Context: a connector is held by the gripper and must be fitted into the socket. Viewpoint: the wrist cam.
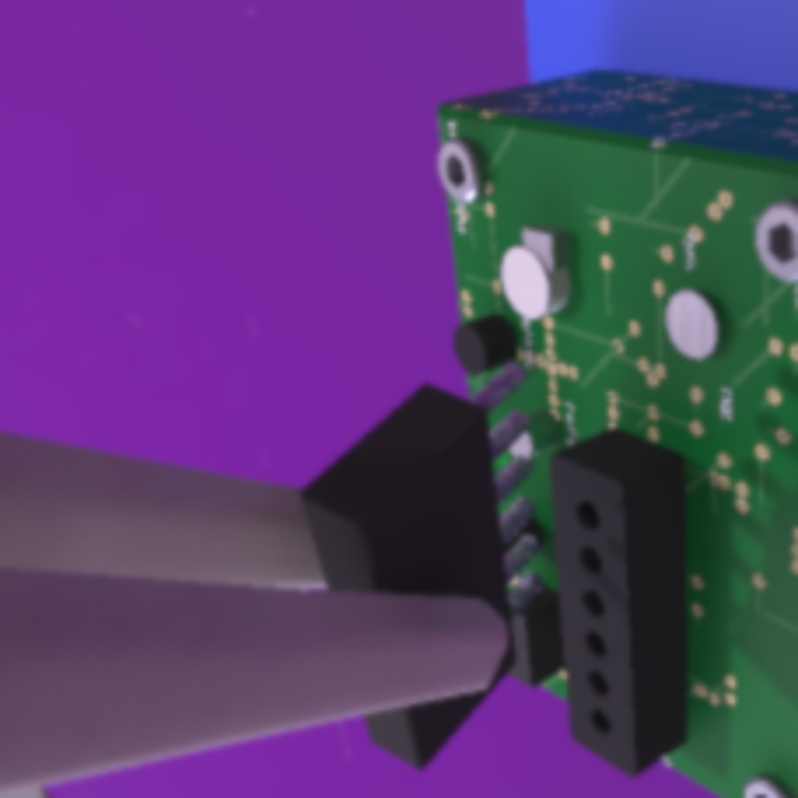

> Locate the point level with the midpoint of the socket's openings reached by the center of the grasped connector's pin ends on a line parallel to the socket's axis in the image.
[587, 457]

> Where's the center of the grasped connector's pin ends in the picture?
[526, 485]

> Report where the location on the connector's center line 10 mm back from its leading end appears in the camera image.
[459, 553]

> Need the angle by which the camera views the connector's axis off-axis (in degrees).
56°

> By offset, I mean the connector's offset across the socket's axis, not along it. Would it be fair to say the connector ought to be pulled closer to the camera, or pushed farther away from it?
pushed

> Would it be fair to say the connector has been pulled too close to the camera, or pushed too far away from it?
pulled

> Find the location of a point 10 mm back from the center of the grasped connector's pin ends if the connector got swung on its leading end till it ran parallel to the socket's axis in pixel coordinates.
[438, 525]

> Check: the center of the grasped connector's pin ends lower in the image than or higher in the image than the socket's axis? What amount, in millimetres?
Higher, 14.9 mm

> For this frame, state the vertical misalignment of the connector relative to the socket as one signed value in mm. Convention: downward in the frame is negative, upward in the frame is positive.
+14.9 mm

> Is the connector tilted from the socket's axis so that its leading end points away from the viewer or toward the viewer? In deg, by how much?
Away, 1°

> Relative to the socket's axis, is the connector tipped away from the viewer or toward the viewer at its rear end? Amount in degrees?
Toward, 1°

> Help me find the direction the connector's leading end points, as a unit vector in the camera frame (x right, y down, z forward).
[0.55, -0.64, 0.54]

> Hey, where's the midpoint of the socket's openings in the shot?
[594, 624]

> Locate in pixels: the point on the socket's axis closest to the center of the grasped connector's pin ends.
[538, 656]

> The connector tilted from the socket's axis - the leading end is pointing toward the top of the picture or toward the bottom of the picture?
Up

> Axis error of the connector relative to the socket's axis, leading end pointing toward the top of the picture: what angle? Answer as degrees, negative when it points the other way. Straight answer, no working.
17

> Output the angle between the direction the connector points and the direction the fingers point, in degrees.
39°

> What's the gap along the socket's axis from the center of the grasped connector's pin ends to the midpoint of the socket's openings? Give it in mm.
7.6 mm

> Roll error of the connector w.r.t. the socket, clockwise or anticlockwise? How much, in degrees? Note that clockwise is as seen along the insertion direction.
Clockwise, 12°
